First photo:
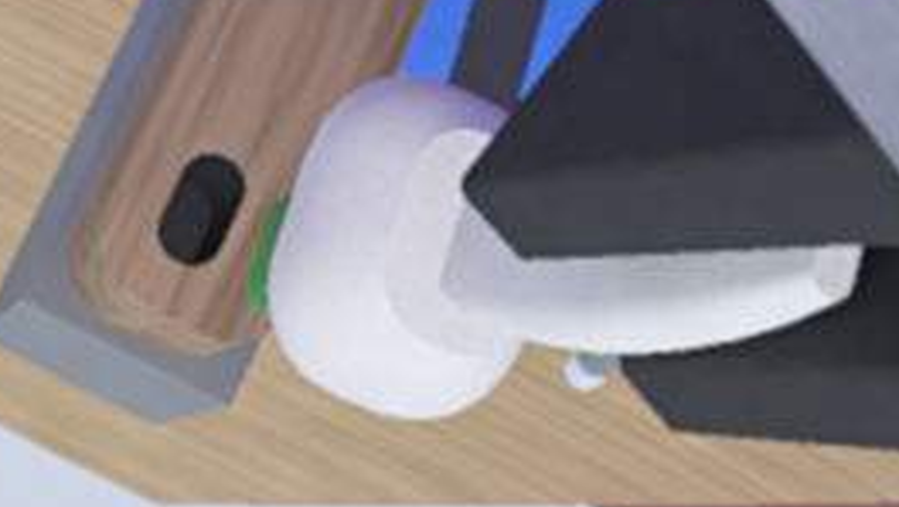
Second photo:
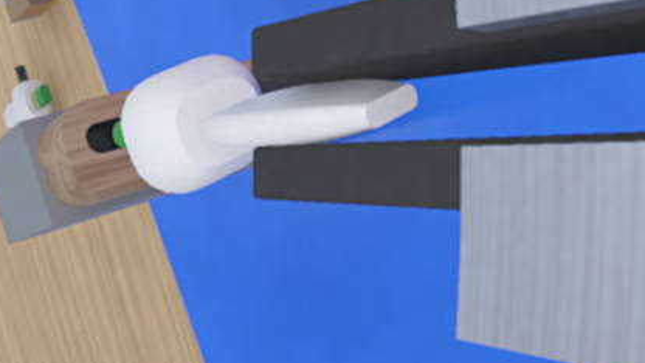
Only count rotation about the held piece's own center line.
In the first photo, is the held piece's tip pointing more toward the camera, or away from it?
away
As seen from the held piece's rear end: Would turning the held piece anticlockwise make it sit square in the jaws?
no
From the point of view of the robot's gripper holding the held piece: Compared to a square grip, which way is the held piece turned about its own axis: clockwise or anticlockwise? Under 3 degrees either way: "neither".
anticlockwise
